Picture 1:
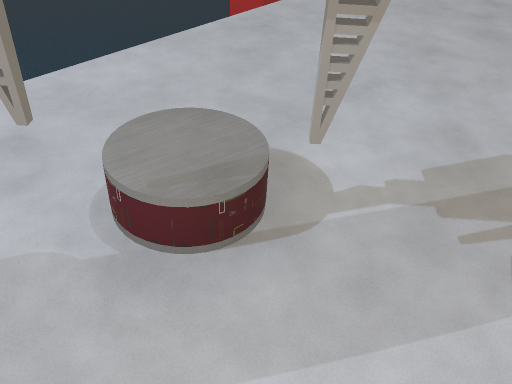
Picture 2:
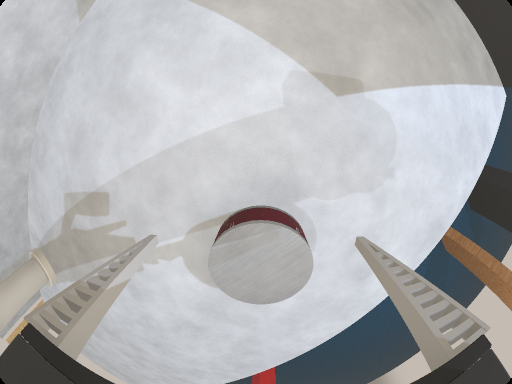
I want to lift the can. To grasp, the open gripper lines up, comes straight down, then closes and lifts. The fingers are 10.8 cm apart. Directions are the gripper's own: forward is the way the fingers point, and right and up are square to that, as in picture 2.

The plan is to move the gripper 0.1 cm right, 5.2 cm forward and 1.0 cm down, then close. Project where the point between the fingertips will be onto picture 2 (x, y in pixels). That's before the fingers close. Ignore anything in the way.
[258, 219]

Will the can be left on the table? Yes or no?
Yes

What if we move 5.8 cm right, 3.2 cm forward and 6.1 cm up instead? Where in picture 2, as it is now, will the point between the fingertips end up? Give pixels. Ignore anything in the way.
[349, 125]

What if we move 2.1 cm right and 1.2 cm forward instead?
[293, 233]
